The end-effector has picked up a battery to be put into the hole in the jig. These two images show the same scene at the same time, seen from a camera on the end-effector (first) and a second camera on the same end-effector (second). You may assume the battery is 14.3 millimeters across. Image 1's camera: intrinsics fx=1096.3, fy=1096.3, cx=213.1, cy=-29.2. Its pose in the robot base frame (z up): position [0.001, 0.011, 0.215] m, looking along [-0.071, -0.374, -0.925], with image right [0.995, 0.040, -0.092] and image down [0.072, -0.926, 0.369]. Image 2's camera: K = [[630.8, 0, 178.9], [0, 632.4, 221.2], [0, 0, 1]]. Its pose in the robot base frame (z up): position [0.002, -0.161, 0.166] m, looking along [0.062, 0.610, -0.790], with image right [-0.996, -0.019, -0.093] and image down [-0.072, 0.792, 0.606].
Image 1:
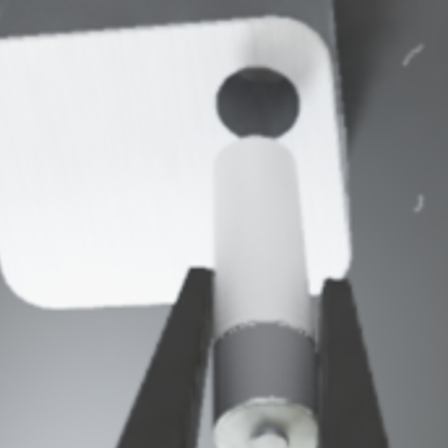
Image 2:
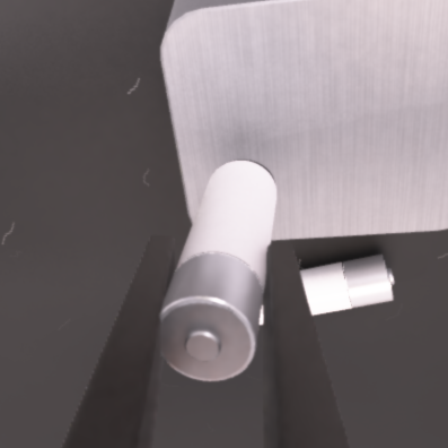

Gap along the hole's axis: 10.6 mm
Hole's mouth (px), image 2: x=242, y=187
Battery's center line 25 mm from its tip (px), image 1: x=260, y=284
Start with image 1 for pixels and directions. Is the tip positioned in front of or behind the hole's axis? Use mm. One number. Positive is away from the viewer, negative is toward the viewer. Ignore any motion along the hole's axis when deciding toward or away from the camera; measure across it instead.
6.1
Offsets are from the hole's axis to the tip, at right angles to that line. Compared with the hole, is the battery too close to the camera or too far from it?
Too far
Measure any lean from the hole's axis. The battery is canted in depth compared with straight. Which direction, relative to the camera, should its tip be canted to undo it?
Away from the camera
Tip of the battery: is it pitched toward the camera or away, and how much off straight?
Toward, 10°
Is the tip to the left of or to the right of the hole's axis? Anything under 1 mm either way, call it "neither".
neither
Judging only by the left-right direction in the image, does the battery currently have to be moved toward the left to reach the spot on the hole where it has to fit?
Yes
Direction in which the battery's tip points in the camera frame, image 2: [0.19, -0.45, 0.87]
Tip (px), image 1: x=254, y=168
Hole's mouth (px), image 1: x=257, y=104
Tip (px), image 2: x=241, y=192
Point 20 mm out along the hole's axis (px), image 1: x=250, y=166
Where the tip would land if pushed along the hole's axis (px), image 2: x=242, y=164
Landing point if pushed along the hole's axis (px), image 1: x=257, y=135
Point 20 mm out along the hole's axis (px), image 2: x=240, y=244
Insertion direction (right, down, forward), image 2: [0.09, -0.61, 0.79]
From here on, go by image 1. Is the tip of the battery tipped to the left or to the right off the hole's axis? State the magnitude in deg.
6° left
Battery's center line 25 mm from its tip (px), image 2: x=226, y=252
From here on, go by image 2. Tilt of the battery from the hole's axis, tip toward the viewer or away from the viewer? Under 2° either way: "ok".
Away
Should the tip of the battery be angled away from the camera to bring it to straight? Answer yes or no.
no
